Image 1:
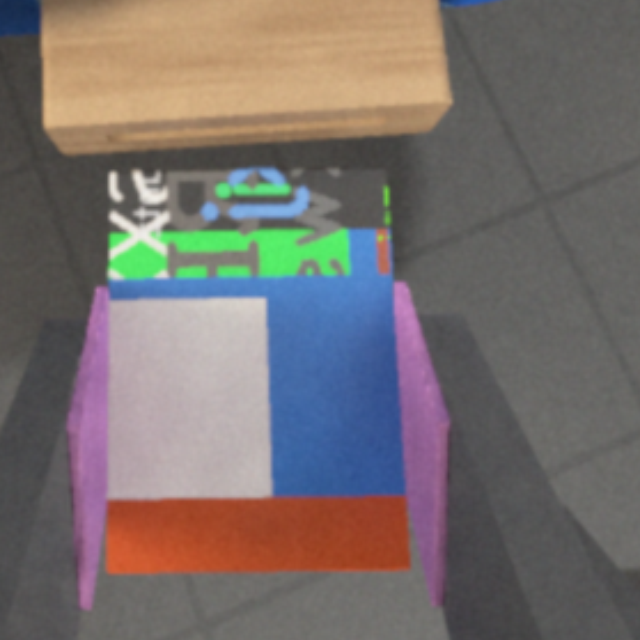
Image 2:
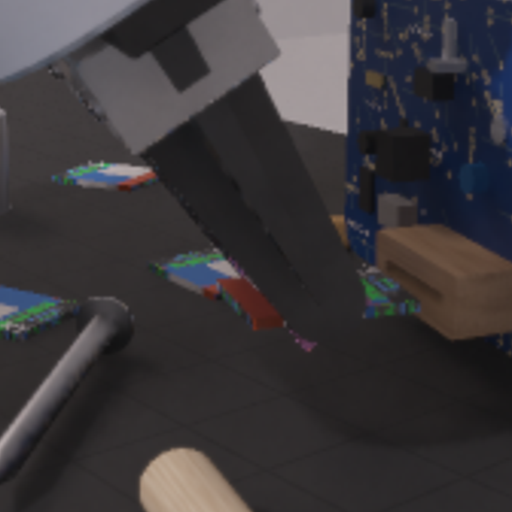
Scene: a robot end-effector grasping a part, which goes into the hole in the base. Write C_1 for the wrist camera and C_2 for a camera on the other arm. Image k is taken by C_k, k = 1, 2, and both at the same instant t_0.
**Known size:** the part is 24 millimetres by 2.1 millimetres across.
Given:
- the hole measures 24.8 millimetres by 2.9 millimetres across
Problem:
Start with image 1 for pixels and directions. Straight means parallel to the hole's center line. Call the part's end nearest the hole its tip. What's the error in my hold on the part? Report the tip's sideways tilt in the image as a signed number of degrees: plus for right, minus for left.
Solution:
3°
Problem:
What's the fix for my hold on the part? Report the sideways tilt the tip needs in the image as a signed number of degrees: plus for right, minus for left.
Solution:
-3°
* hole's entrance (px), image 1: (246, 129)
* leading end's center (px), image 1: (247, 170)
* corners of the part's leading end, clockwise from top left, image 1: (110, 171), (385, 166), (382, 170), (113, 175)
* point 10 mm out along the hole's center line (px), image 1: (255, 243)
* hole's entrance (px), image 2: (413, 282)
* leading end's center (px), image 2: (395, 287)
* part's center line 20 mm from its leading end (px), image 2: (296, 297)
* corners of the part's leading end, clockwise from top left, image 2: (372, 264), (421, 300), (421, 311), (372, 274)
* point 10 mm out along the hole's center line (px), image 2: (365, 288)
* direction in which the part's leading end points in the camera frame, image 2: [0.90, -0.09, 0.43]
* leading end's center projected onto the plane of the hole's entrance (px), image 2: (412, 285)
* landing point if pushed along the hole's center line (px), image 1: (244, 131)
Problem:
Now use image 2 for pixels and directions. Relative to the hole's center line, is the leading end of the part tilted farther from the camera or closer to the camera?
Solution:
closer
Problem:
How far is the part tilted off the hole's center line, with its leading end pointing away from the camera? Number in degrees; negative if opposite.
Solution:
-2
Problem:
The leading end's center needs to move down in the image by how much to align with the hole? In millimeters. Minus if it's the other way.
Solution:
-0.5
